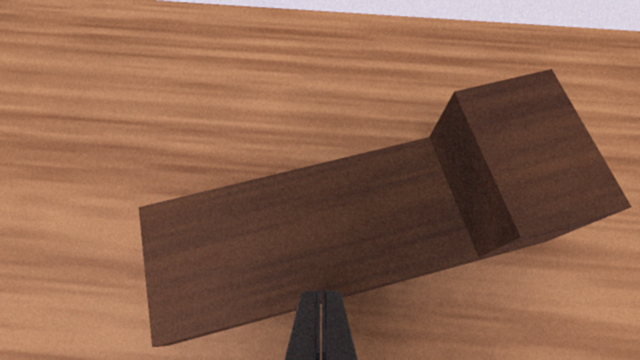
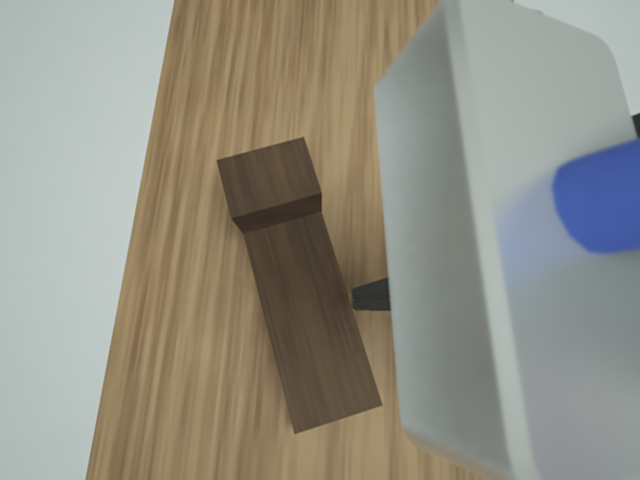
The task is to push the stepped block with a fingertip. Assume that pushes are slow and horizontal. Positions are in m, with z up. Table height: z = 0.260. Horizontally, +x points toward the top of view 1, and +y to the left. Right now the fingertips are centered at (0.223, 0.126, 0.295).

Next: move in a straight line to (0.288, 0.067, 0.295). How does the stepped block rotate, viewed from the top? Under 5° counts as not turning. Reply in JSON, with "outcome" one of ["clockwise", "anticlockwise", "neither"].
{"outcome": "neither"}

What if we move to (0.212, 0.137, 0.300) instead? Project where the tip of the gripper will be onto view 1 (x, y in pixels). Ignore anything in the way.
(278, 341)

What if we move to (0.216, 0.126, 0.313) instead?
(320, 324)
